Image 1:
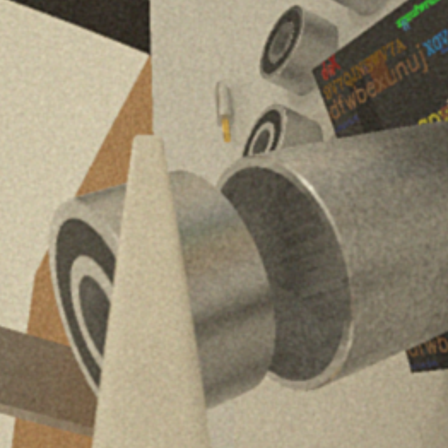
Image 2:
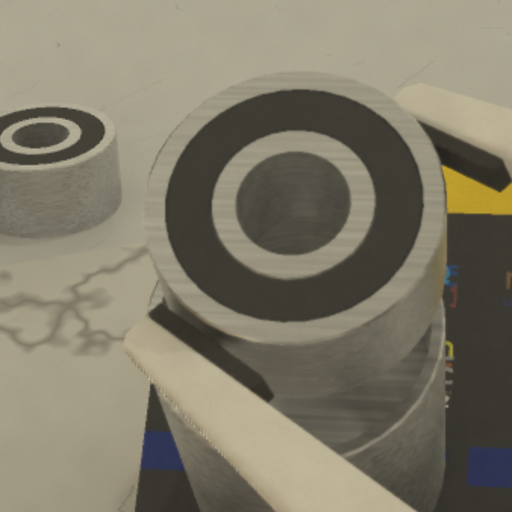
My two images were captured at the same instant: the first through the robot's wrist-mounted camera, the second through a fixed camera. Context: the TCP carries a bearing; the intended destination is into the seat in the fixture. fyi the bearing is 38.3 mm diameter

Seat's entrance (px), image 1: [270, 276]
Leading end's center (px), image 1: [201, 284]
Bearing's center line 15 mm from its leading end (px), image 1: [121, 312]
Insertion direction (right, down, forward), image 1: [0.88, -0.24, 0.40]
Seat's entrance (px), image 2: [292, 325]
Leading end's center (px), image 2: [303, 265]
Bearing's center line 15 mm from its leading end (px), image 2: [295, 216]
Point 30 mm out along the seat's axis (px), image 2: [274, 223]
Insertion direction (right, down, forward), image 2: [0.14, 0.40, 0.91]
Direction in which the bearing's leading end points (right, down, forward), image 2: [0.14, 0.35, 0.93]
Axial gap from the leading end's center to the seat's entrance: 15 mm
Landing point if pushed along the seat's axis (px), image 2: [310, 313]
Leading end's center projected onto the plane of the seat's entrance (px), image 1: [273, 263]
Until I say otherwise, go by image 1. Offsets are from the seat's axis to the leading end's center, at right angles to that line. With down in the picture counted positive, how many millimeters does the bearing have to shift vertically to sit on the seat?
2 mm
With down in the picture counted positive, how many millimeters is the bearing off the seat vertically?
-2 mm
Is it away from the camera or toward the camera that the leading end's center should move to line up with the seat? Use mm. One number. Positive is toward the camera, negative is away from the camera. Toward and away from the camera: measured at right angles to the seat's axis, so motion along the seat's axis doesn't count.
-2
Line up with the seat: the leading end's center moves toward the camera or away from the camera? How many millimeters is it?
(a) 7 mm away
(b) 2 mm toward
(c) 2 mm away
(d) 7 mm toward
c
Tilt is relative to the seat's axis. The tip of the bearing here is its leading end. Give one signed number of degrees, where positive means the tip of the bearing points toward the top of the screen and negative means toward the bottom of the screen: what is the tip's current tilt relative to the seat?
3
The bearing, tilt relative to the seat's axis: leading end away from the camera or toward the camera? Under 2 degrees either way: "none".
none
